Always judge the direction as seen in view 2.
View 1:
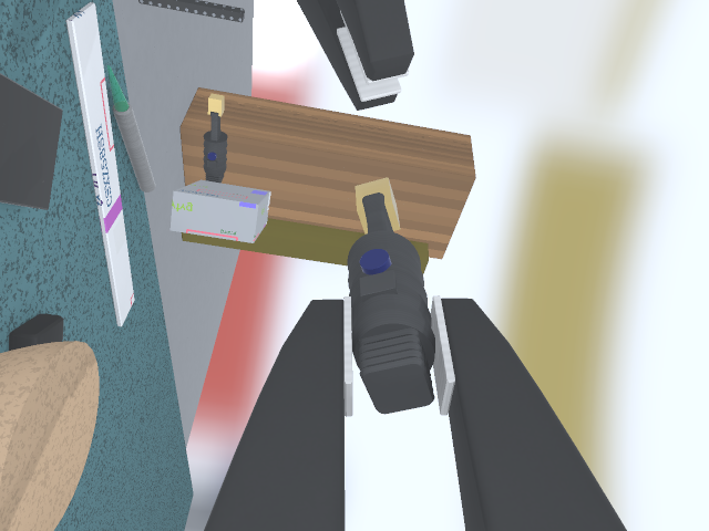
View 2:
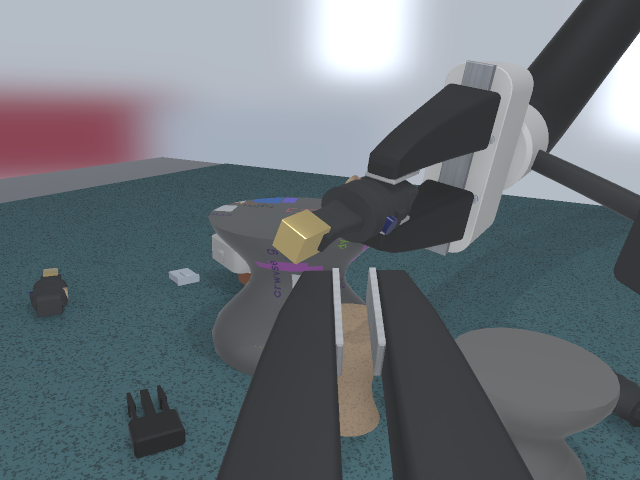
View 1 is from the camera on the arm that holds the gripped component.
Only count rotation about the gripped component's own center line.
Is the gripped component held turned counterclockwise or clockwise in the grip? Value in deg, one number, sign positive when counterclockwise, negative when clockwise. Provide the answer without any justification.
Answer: -17
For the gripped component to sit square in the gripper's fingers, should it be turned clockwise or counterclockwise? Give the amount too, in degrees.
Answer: 17° counterclockwise
